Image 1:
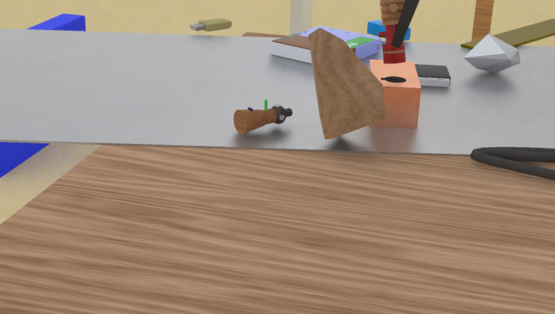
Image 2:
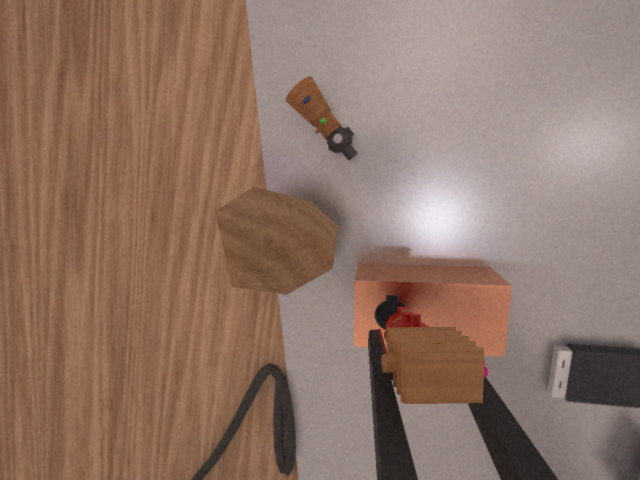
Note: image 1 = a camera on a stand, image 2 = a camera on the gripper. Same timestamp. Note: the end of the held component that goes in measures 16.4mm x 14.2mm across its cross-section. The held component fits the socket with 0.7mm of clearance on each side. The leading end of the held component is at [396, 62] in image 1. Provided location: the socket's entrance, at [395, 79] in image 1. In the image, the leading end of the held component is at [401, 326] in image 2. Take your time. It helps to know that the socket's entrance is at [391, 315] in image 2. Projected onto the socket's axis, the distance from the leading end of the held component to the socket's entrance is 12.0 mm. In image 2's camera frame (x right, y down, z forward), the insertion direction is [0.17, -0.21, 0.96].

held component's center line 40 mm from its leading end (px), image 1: [392, 8]
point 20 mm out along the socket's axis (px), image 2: [393, 334]
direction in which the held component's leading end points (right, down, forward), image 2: [-0.02, -0.07, 1.00]
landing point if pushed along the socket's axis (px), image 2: [399, 316]
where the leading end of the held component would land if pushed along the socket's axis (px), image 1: [394, 78]

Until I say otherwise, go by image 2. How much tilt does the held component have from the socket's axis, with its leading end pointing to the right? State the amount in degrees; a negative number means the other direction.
-12

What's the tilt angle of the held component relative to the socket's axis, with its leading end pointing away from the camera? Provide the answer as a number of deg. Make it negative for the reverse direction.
+7

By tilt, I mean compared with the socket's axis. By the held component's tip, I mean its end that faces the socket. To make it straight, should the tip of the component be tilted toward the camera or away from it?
The tip should be tilted 7° toward the camera.

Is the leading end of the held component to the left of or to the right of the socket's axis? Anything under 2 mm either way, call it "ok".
right

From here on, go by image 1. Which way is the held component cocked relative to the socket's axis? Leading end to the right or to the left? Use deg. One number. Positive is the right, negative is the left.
+9

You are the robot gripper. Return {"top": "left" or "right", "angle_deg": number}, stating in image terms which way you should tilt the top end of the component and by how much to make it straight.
{"top": "right", "angle_deg": 9}
